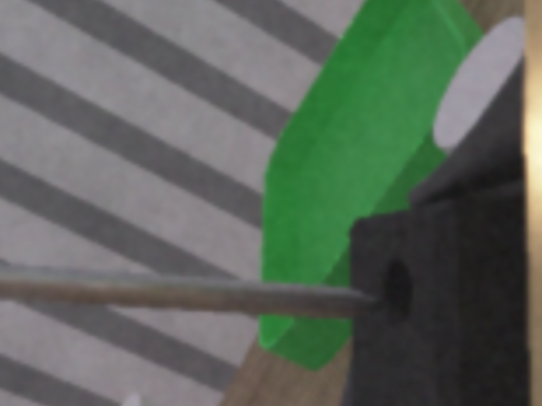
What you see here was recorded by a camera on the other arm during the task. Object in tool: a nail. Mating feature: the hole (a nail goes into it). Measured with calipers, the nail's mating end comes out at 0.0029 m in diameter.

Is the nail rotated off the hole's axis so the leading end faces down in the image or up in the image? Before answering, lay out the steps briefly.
Leading end at (390, 306)
30 mm back along its center line: (44, 284)
If it were straight, that would be at (45, 317)
The difference has a component of 33.2 px up in the image
At about 12.76 px/mm, that's 33.2 / 12.76 = 2.6 mm
Its rear end leans asin(2.6 / 30) = 5° that way, so its leading end points down in the image
=> down
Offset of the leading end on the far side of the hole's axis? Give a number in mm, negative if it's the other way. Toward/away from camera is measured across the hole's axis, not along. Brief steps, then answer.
Leading end at (390, 306), hole at (395, 292)
Gap along the axis ≈ 0.8 mm
Pushed straight in, it lands at (397, 306)
Its miss has a component of 1.8 px toward the camera
Scale that way ≈ 4.95 px/mm
Offset = 1.8 / 4.95 = 0.4 mm
=> -0.4
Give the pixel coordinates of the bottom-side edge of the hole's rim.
(396, 323)
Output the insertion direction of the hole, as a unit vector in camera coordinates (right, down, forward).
[0.91, -0.03, 0.41]
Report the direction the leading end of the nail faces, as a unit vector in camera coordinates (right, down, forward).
[0.93, 0.06, 0.36]
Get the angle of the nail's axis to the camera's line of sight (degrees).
66
